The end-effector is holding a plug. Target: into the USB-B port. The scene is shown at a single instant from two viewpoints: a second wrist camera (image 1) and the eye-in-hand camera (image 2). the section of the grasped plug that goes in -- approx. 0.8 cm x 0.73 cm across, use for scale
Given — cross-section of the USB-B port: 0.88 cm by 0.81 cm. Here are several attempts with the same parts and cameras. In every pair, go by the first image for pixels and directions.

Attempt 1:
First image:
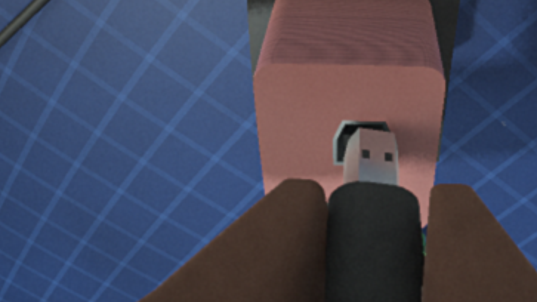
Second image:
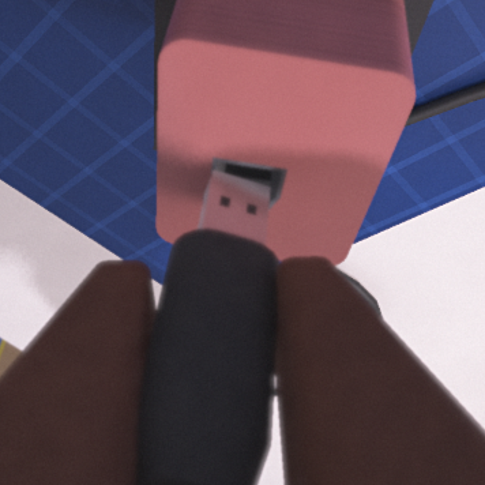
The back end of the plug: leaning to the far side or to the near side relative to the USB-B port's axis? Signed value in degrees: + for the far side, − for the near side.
6
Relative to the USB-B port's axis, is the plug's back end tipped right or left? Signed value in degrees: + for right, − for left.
0
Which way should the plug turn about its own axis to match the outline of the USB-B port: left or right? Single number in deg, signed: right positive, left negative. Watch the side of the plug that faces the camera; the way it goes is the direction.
-10

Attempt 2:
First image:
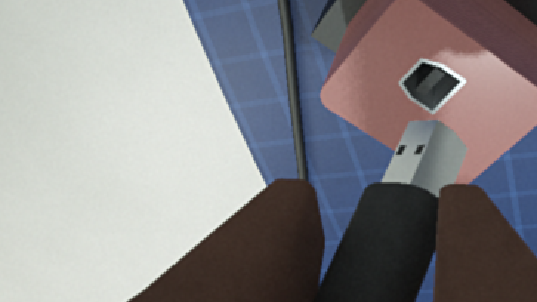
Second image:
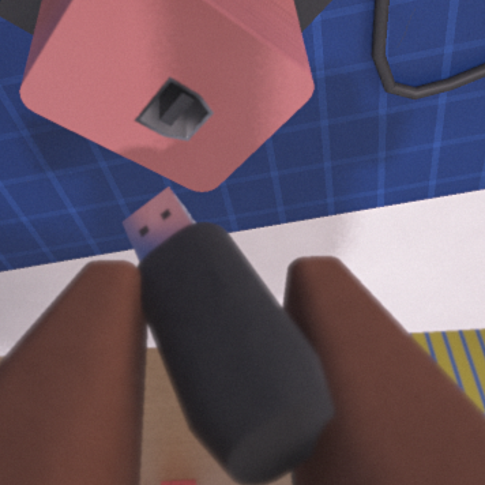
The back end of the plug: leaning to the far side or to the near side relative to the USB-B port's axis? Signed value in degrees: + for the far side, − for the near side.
21
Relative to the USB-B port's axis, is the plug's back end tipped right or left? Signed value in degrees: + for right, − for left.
-14
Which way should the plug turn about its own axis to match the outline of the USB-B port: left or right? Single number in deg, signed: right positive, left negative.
-24
